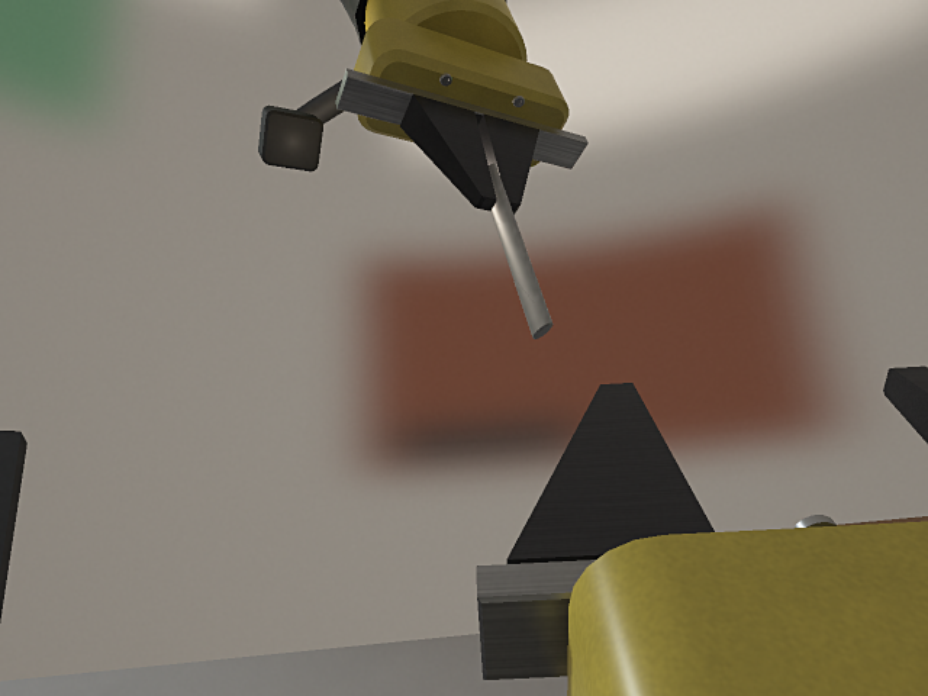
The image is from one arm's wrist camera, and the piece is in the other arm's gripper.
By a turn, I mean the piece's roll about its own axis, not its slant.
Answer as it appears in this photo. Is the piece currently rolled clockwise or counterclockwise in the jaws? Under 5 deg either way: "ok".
Clockwise

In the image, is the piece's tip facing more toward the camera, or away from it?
Toward
